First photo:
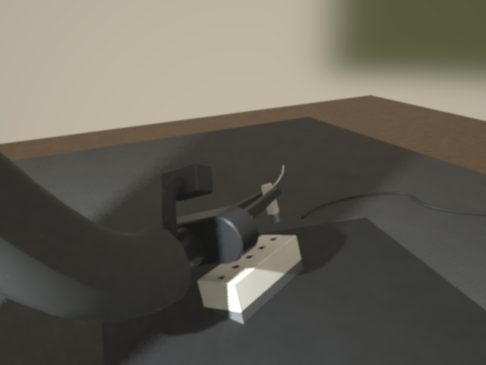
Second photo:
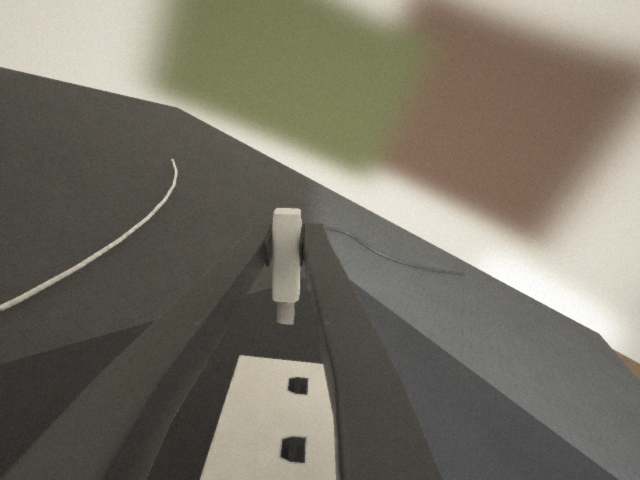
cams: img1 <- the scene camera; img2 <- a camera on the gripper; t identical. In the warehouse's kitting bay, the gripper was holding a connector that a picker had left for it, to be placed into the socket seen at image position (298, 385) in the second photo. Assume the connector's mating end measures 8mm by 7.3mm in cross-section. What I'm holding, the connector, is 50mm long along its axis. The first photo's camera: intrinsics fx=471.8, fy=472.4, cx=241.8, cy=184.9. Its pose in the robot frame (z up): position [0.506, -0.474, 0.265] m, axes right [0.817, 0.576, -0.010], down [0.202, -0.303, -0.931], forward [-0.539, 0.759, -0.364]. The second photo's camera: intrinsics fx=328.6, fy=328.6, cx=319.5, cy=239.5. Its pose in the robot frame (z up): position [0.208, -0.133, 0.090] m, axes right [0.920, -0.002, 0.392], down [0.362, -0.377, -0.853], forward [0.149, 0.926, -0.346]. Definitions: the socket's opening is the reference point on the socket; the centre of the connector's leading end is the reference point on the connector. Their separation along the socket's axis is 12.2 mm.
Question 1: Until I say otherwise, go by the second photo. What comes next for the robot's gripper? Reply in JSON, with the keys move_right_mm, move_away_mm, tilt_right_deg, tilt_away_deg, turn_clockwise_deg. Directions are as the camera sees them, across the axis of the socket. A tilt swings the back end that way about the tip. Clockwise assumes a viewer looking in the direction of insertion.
{"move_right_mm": 8.6, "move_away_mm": -24.4, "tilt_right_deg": 5, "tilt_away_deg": -5, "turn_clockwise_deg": 0}
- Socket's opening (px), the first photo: (273, 239)
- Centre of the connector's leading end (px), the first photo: (275, 222)
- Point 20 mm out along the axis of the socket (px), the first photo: (269, 223)
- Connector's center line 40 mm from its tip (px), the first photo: (268, 192)
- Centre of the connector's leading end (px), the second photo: (286, 319)
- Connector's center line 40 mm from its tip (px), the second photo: (287, 234)
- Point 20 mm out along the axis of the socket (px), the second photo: (304, 344)
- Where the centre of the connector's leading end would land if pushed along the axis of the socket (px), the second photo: (283, 341)
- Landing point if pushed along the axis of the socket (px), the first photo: (277, 231)
